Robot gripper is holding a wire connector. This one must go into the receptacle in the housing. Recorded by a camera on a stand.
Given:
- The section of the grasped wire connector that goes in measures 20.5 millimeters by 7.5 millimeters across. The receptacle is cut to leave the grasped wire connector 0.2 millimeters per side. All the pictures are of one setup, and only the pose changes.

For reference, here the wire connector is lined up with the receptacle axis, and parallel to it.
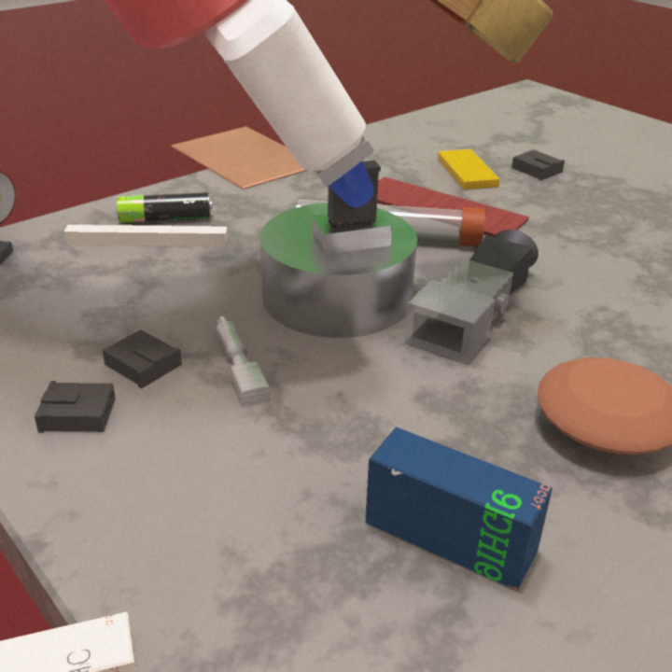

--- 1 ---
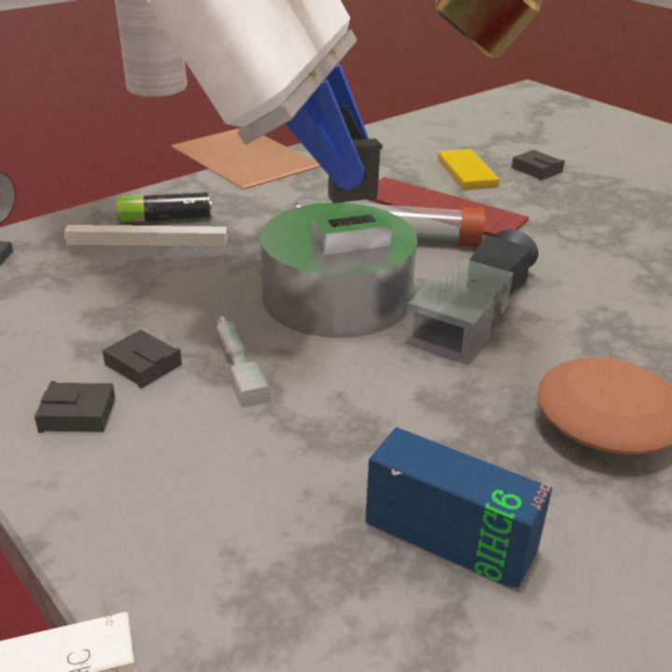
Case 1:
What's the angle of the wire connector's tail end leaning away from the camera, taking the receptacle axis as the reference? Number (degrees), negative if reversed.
0
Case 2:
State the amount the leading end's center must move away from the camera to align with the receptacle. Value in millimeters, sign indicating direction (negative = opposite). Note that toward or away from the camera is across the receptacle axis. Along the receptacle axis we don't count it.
0
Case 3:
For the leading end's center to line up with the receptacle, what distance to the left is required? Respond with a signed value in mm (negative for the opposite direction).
0
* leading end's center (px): [352, 197]

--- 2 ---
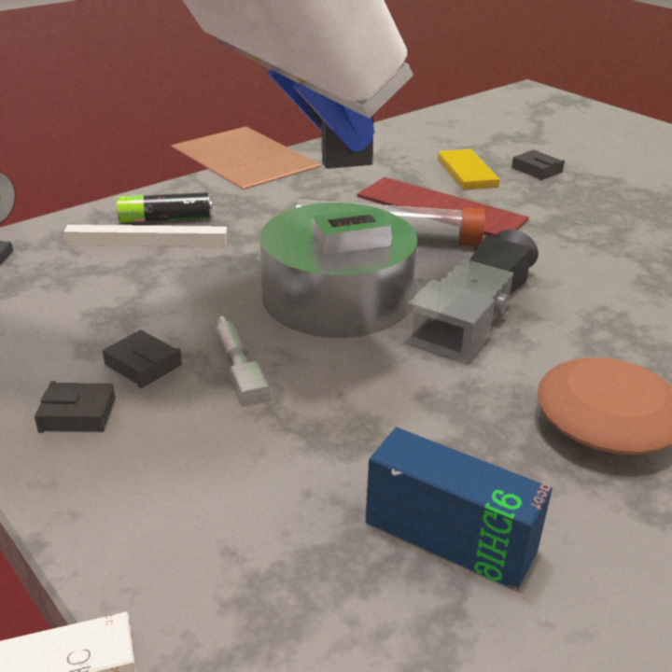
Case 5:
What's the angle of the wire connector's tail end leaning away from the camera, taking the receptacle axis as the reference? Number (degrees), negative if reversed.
4
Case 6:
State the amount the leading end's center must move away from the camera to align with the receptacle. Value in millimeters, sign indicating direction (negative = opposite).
3
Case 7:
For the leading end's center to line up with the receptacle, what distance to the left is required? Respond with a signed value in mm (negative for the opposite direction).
-3
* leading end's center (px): [347, 164]

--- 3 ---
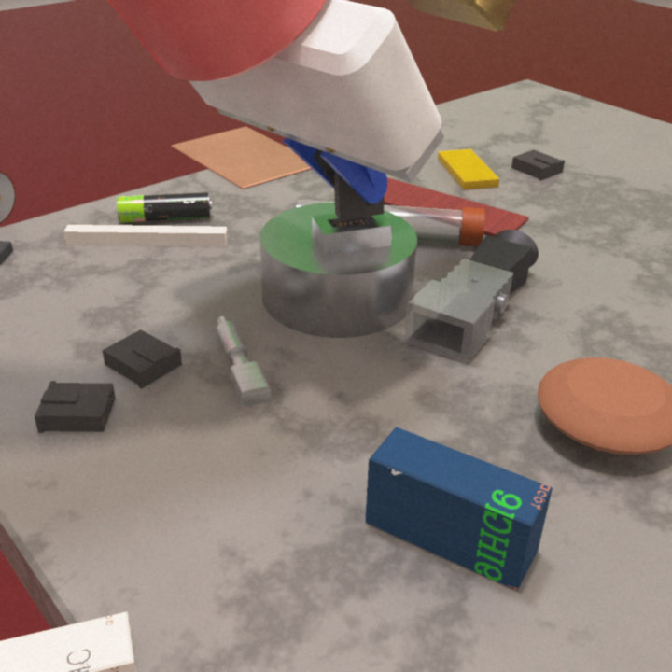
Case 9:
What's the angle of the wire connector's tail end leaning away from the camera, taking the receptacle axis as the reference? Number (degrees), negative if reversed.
-1
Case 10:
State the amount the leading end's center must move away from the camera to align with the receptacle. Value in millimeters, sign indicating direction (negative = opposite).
-1
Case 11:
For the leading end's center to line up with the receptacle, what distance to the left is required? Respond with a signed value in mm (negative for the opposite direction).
3
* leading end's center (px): [359, 214]

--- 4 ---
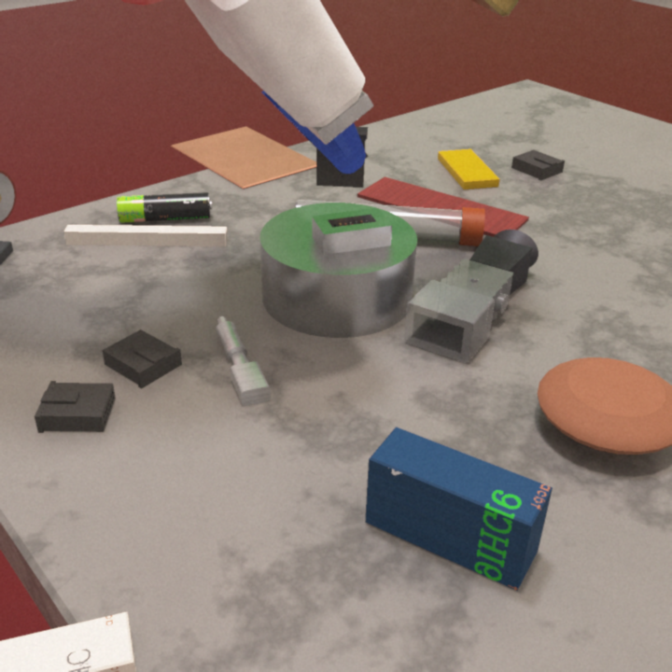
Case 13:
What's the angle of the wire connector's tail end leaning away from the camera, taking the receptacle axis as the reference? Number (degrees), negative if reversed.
-4
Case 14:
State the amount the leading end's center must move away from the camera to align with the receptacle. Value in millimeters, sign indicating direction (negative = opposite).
-4
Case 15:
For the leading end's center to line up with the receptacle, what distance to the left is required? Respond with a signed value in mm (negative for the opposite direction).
-6
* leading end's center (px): [340, 183]

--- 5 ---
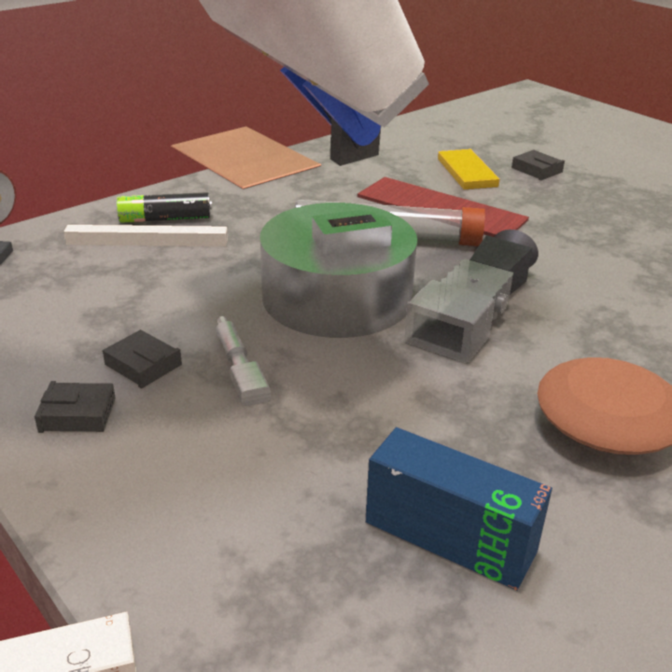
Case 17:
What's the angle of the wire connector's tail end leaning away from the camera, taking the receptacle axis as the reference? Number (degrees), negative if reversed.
-4
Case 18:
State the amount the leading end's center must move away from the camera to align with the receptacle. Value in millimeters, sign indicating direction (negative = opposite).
0
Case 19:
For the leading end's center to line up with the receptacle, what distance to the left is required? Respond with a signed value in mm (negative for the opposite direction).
0
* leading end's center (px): [354, 157]

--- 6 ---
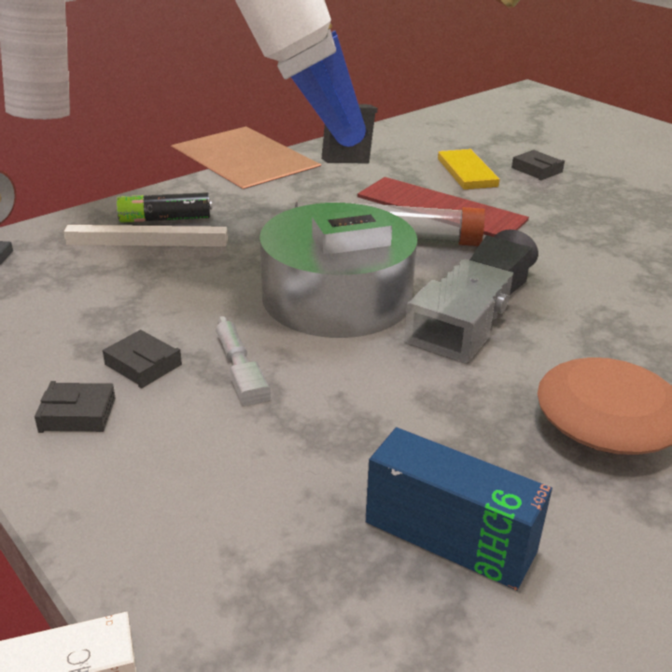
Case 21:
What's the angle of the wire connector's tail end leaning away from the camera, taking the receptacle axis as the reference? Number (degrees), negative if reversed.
8
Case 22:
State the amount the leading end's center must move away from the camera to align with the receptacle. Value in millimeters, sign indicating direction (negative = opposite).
-18
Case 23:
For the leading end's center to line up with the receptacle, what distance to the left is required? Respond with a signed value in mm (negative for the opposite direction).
-4
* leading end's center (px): [345, 161]

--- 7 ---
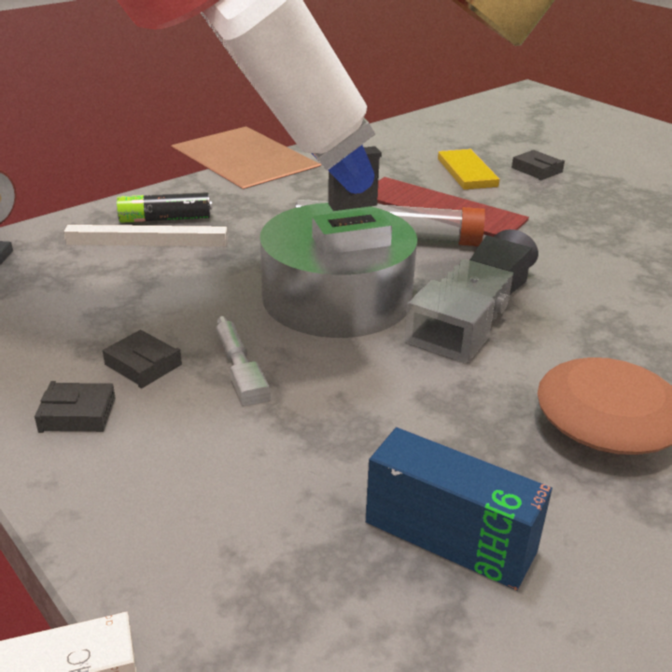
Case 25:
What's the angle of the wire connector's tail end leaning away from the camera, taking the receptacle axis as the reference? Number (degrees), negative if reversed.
0
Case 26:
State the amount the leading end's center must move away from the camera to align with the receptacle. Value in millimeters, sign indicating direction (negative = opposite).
0
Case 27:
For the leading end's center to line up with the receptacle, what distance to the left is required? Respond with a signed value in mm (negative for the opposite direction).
0
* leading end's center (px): [352, 205]
